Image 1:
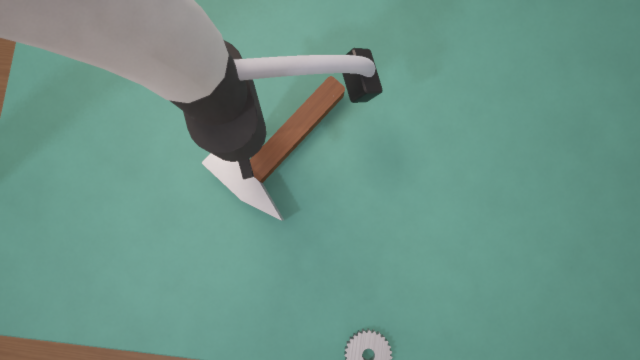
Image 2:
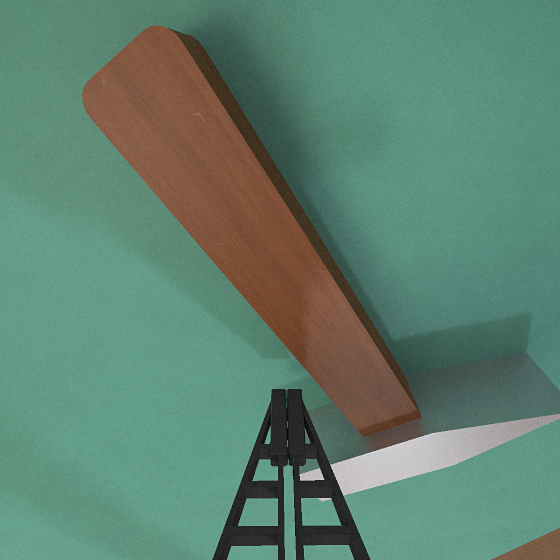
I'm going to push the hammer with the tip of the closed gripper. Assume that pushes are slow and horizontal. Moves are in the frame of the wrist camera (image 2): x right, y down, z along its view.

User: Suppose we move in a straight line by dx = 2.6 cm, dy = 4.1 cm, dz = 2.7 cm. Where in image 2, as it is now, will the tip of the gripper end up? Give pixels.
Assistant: (337, 458)

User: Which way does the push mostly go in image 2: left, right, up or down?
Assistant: down

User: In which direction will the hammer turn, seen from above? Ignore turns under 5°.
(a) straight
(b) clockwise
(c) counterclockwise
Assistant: c
